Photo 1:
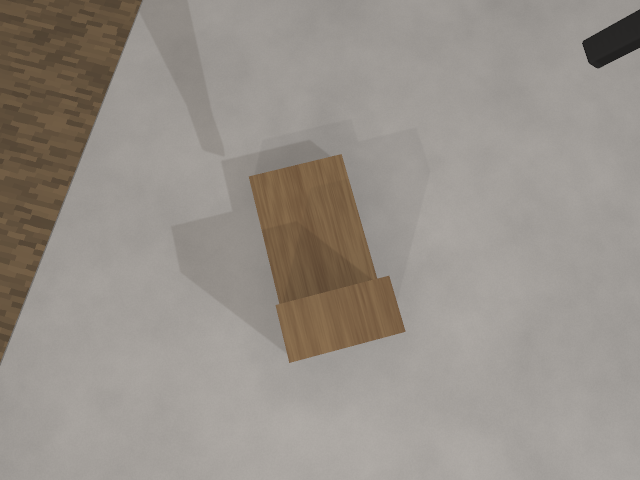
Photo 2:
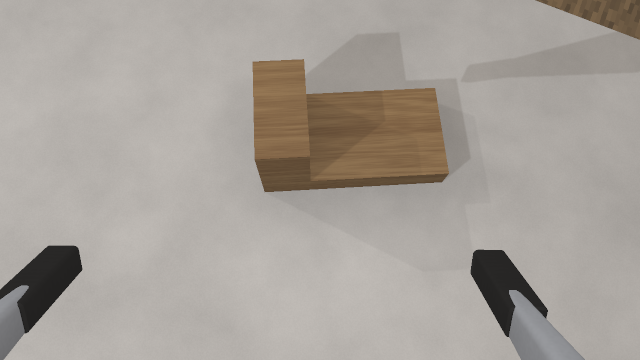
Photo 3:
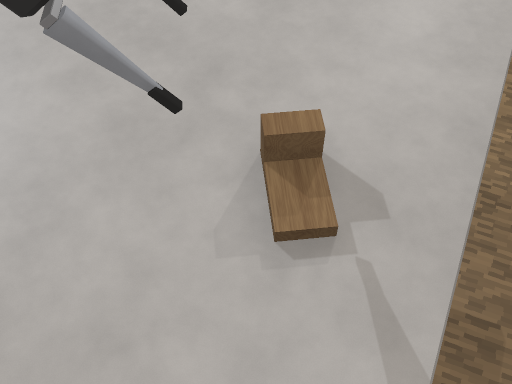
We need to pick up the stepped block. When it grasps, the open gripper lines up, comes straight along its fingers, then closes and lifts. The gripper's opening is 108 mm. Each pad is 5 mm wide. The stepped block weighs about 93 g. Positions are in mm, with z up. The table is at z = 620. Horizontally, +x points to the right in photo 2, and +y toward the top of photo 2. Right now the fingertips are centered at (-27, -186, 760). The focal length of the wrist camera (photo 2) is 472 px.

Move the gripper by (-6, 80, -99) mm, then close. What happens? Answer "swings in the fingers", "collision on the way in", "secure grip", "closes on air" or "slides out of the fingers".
secure grip

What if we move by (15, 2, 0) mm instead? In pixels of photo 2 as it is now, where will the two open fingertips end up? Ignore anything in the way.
(135, 250) and (523, 254)

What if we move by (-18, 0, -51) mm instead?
(96, 281) and (381, 284)

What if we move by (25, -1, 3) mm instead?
(167, 261) and (564, 265)
